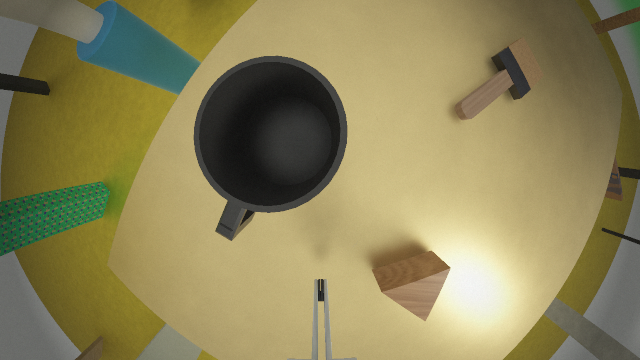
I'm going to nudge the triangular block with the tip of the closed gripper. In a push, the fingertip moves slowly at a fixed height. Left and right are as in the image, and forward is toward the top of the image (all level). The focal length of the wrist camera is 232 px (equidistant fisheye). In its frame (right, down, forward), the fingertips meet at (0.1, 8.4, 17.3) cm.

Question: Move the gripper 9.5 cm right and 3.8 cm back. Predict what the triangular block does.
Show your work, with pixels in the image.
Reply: The push goes from (320, 285) to (422, 311).
In the image, it goes mostly right.
The center of mass is at (412, 284). Projected to the push's height, it's at (417, 290).
The push's line passes below the center of mass.
Pushing right, below the center of mass, turns it counterclockwise.
Answer: It slides, and turns counterclockwise by about 15° (seen from above).

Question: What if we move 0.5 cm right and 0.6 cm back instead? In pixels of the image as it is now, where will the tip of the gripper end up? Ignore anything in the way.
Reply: (326, 291)

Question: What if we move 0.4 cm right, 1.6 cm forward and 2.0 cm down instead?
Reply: (325, 257)

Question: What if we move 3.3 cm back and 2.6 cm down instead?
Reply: (320, 298)

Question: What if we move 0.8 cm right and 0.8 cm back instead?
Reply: (331, 293)

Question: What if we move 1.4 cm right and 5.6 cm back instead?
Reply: (335, 333)

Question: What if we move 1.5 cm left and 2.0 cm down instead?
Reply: (303, 272)
